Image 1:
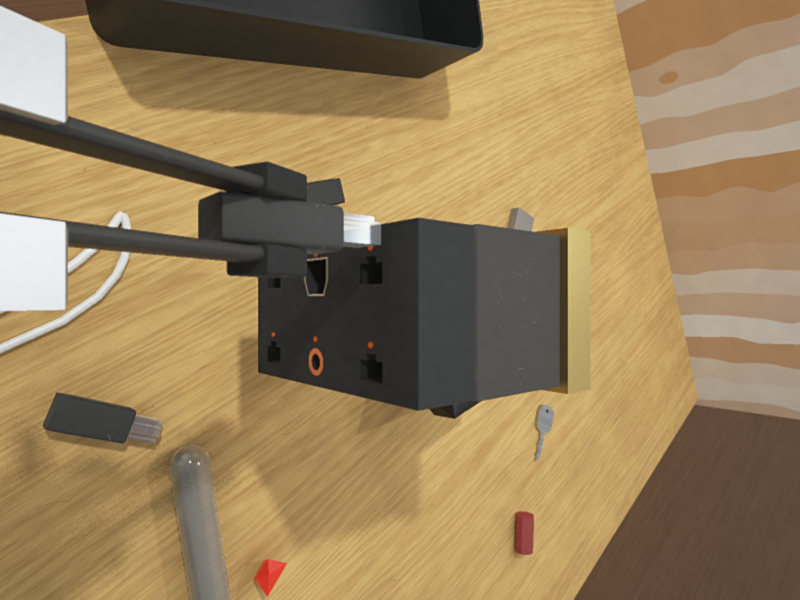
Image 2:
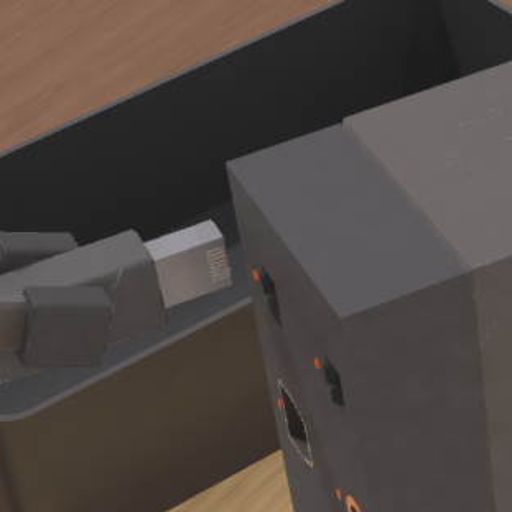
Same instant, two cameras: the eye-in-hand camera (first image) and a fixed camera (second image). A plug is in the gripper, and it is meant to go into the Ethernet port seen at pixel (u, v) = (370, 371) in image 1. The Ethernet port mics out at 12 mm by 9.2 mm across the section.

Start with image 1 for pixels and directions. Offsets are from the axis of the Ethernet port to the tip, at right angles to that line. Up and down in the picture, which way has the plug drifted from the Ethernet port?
Up
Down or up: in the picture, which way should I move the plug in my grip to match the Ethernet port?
down
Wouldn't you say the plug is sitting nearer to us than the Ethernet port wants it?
Yes
